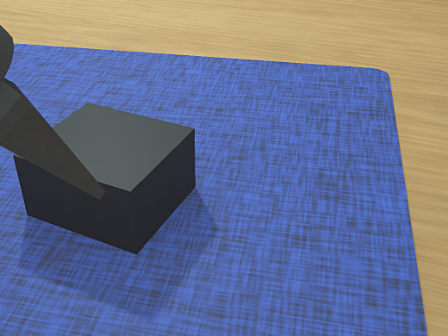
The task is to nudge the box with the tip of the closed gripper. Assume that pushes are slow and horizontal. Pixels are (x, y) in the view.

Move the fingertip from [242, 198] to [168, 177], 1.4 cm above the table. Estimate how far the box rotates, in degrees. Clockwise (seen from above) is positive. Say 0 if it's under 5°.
-6
